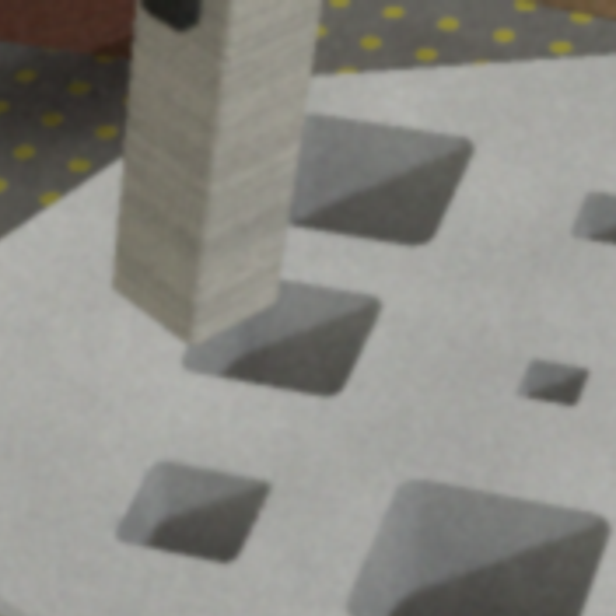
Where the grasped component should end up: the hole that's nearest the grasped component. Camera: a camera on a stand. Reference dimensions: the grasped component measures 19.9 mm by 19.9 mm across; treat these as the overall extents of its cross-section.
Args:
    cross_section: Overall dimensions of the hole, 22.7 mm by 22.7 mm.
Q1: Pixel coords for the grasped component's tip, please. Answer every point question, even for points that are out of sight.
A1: (193, 297)
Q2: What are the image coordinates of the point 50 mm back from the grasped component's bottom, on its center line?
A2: (225, 29)
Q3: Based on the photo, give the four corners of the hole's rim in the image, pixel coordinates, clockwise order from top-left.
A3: (154, 456), (273, 480), (233, 563), (110, 537)
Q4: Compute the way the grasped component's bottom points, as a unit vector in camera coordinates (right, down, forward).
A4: [-0.06, 0.64, 0.77]
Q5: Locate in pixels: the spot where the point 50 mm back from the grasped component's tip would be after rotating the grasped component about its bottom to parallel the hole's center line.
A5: (184, 24)
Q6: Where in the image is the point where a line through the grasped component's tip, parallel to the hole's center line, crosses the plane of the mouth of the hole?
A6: (200, 510)
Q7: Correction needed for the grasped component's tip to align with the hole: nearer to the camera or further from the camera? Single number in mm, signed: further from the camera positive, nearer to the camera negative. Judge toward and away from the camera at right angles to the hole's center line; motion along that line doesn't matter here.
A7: 0
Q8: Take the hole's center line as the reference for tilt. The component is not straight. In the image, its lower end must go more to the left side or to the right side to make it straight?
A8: right
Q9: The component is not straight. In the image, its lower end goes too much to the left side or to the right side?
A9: left
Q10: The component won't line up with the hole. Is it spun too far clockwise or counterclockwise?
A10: It's spun 28° too far clockwise.
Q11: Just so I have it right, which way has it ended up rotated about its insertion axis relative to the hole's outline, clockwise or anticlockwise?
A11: Clockwise
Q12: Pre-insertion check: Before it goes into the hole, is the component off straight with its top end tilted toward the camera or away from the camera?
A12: Its top end is tilted 2° toward the camera.
